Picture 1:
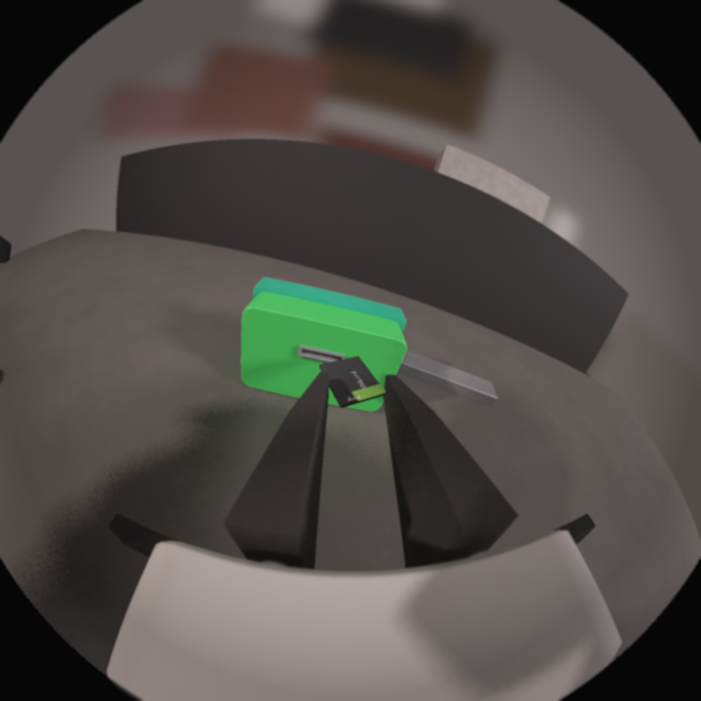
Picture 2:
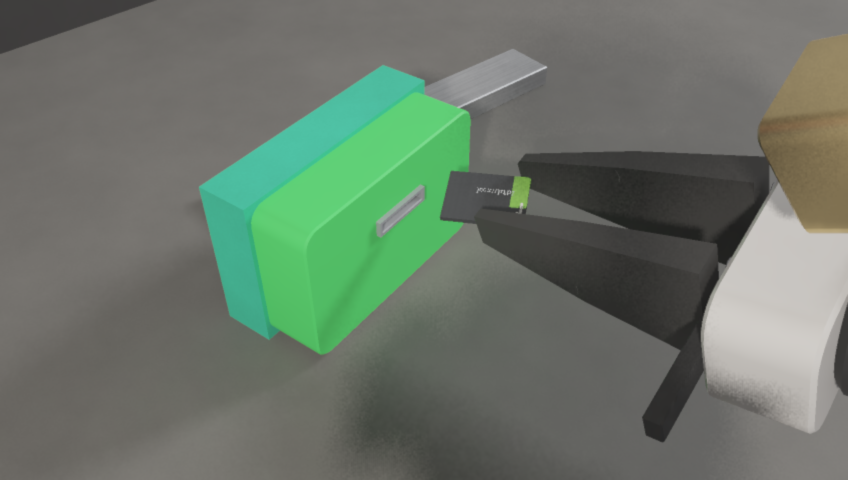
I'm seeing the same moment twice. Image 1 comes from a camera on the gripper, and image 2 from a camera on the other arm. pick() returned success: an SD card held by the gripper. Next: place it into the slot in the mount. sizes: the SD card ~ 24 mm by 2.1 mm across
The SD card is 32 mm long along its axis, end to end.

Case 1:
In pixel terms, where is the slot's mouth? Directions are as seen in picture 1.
(321, 356)
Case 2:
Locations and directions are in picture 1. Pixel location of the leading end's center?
(338, 361)
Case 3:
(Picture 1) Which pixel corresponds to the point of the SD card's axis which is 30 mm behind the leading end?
(362, 397)
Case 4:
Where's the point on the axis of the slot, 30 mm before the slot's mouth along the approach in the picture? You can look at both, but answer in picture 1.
(316, 388)
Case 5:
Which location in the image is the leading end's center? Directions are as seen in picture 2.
(445, 194)
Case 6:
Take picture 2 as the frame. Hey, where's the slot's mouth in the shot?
(403, 211)
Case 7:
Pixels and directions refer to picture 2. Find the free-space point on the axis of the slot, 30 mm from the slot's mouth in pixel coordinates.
(466, 240)
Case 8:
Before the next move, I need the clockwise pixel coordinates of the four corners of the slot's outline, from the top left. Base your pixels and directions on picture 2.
(383, 225), (422, 191), (422, 198), (383, 232)
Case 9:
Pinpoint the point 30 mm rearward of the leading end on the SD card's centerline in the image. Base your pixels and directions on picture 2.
(522, 202)
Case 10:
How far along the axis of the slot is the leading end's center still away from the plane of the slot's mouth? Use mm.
13 mm
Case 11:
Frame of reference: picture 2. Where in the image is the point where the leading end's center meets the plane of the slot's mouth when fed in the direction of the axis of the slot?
(417, 182)
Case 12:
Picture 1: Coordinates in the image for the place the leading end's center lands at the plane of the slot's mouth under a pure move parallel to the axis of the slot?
(339, 348)
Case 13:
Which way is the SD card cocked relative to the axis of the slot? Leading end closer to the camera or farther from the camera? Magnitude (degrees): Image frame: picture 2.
closer, 16°
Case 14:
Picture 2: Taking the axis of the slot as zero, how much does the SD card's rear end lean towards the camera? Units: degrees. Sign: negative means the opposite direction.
-16
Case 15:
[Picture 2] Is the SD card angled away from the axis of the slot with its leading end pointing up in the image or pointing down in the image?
down
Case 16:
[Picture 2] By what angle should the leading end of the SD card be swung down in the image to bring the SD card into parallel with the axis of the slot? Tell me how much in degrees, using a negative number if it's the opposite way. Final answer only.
-18
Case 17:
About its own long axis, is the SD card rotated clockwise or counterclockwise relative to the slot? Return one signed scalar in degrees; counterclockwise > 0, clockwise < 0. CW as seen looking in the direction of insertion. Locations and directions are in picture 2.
12
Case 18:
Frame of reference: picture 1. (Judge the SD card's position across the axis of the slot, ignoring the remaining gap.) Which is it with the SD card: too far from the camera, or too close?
Too close to the camera, 7 mm.
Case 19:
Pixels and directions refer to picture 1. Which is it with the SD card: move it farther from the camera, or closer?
Move it farther from the camera, 7 mm.
